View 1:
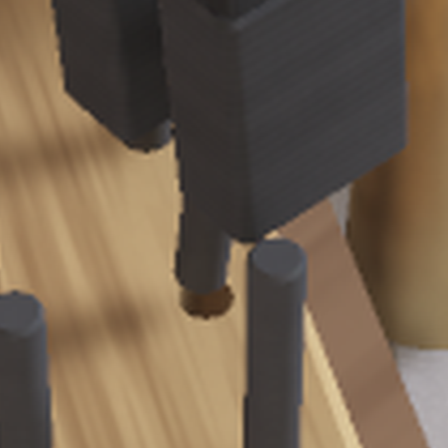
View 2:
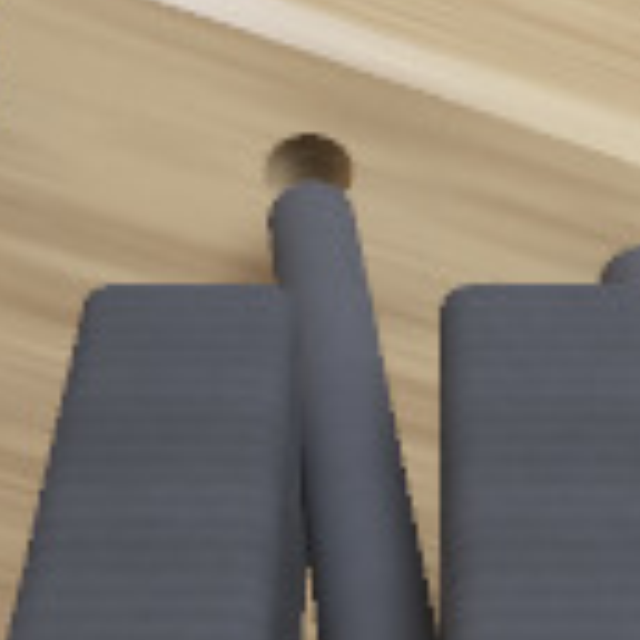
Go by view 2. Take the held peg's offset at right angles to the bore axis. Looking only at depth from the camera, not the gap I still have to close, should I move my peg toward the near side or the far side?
Toward the near side.

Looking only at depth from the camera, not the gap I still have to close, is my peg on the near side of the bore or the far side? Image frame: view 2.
It's on the far side.

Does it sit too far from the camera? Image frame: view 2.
Yes.

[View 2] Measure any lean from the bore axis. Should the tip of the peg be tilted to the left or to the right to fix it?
The tip should be tilted to the right.

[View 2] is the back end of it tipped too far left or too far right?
right

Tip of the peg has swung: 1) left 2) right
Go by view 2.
1

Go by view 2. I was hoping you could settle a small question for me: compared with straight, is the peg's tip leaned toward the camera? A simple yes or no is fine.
No
